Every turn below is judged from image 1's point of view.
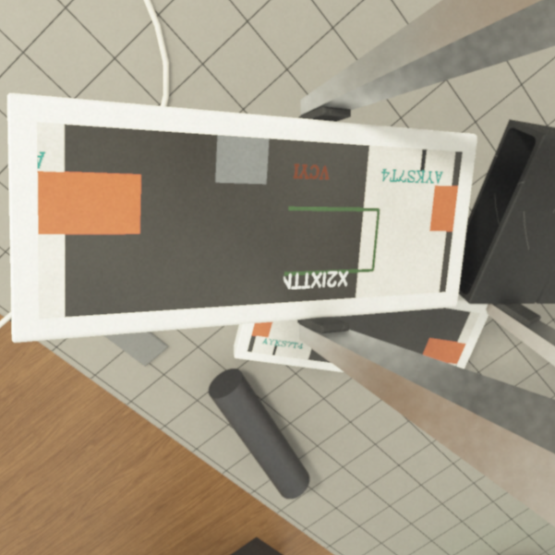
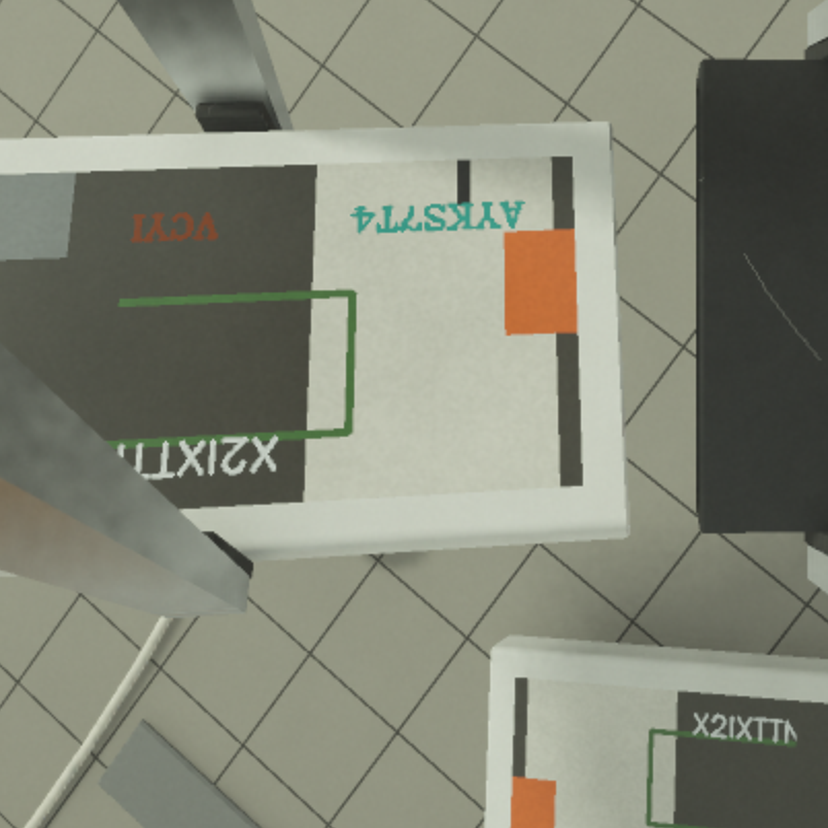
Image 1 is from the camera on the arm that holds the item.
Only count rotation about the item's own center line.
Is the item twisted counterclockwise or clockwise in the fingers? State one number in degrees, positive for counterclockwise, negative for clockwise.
-9
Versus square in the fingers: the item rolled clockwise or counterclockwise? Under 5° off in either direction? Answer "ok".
clockwise
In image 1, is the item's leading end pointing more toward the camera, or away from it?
away
